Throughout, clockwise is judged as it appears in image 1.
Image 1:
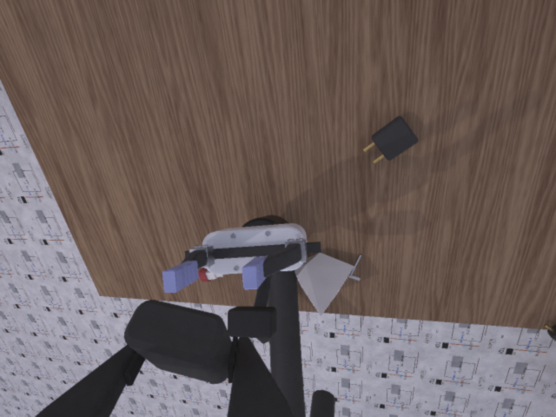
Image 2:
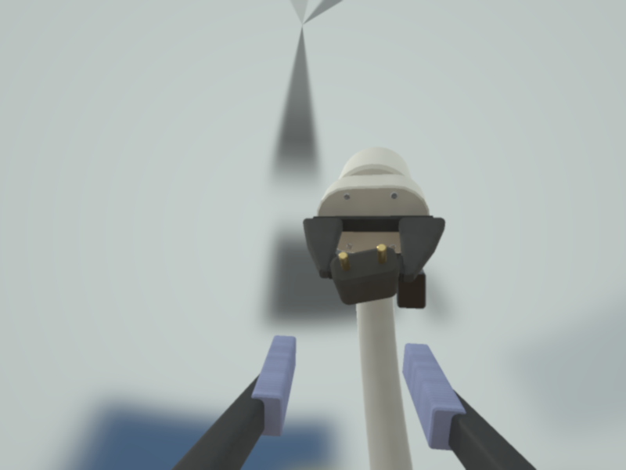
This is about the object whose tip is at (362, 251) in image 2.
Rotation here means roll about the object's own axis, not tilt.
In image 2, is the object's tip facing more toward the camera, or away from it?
toward

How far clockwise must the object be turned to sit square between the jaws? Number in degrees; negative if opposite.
-14
